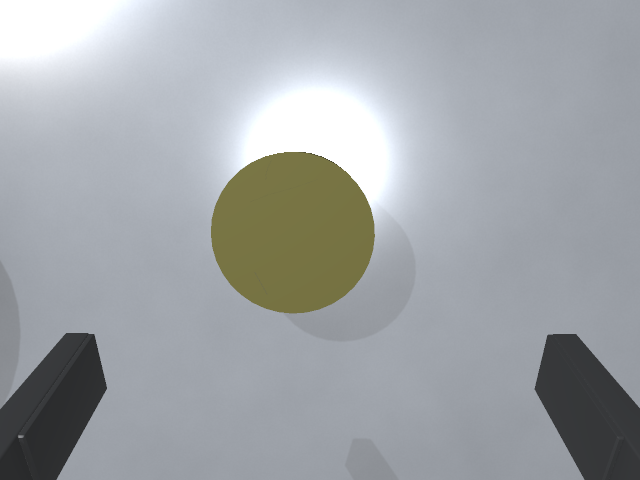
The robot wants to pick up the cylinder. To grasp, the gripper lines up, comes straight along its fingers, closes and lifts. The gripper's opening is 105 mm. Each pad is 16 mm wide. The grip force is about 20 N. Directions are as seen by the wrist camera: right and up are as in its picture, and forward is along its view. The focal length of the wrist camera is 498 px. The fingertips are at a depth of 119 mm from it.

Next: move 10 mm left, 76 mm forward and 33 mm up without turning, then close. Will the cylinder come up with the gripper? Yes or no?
Yes

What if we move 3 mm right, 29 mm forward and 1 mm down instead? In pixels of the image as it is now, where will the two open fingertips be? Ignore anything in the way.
[152, 341] and [505, 341]

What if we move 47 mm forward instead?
[163, 326] and [477, 327]

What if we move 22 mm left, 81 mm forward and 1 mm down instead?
[133, 316] and [395, 316]

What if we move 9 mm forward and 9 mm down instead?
[117, 388] and [524, 389]

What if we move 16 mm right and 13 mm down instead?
[168, 415] and [606, 416]
